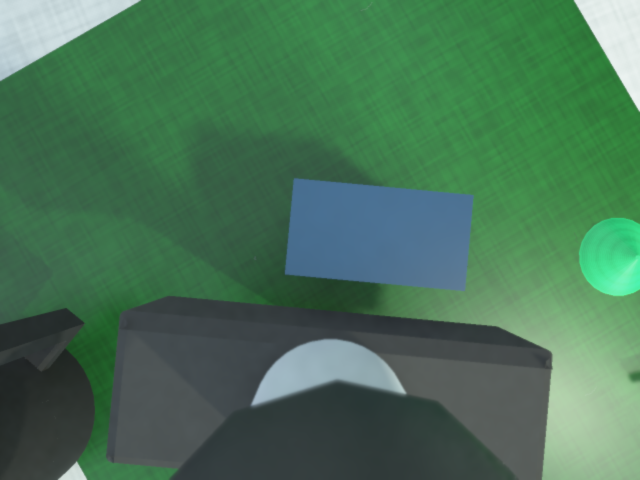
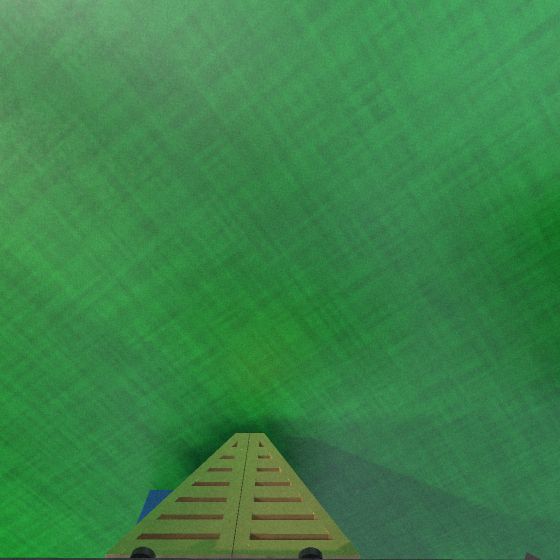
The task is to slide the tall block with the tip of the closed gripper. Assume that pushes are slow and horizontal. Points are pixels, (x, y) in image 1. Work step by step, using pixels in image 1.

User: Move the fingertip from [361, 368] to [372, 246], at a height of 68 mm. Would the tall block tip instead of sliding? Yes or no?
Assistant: Center of mass: [366, 236]
The push is 68 mm up, and the edge of the base is 16 mm past the center of mass.
Tipping takes table friction over about 0.2, and most tables have more.
Answer: Yes
